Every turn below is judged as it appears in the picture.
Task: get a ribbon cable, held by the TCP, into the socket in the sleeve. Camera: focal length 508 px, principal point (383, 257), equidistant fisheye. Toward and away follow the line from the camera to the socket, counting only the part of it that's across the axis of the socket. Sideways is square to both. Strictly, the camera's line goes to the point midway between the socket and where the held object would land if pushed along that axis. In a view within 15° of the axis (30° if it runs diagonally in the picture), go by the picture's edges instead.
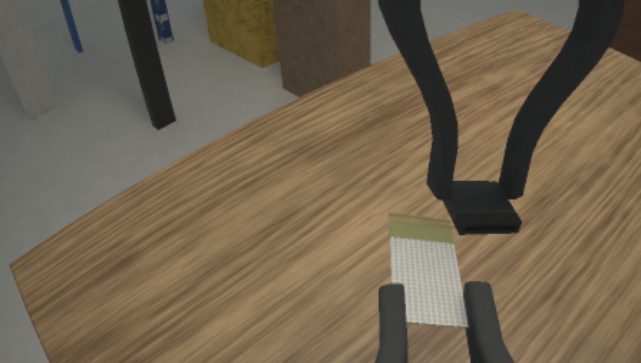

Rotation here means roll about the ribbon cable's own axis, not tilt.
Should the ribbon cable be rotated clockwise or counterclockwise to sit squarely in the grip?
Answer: counterclockwise
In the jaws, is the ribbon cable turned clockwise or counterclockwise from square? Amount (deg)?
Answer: clockwise, 10°
